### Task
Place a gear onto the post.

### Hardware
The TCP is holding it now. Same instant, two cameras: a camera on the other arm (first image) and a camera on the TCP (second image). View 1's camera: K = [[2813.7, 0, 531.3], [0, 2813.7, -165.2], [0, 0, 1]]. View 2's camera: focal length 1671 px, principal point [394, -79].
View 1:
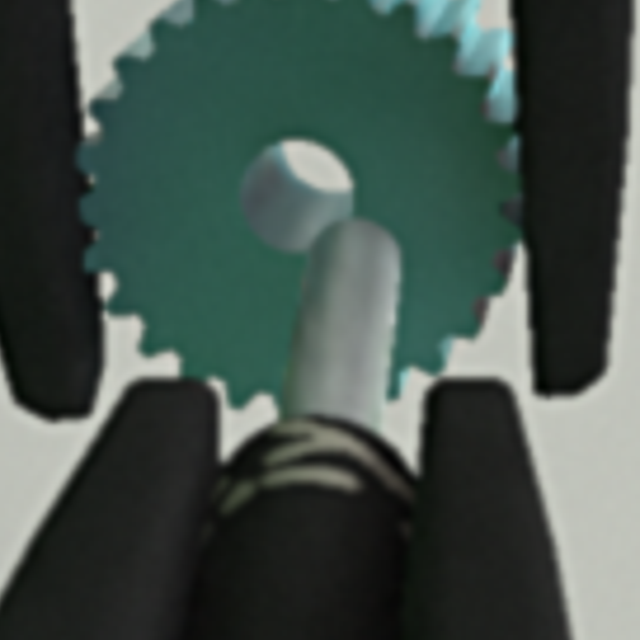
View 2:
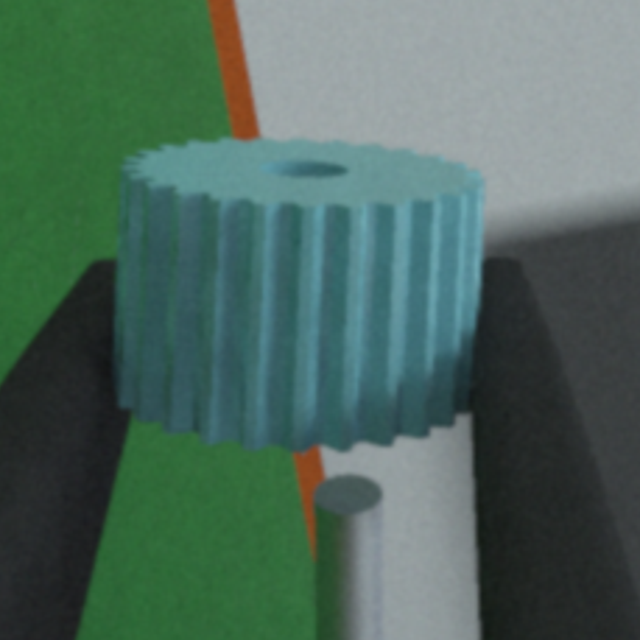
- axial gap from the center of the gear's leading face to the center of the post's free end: 9 mm

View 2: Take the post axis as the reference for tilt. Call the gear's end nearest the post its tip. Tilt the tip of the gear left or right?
Right

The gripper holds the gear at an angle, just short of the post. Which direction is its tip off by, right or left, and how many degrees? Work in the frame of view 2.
Left, 3 degrees

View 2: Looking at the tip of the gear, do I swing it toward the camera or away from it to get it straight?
Away
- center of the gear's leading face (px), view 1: [296, 197]
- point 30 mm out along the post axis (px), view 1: [382, 63]
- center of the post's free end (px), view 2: [348, 493]
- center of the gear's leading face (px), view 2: [294, 388]
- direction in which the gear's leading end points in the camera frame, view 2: [-0.05, 1.00, 0.04]

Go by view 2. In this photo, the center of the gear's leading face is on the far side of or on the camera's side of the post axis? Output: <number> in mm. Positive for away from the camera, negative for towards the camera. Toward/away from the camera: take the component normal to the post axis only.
0
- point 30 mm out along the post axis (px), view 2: [344, 136]
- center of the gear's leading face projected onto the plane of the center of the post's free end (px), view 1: [283, 264]
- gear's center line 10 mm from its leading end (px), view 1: [319, 162]
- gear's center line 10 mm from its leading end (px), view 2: [300, 260]
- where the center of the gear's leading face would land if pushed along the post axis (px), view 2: [296, 493]
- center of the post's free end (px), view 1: [353, 261]
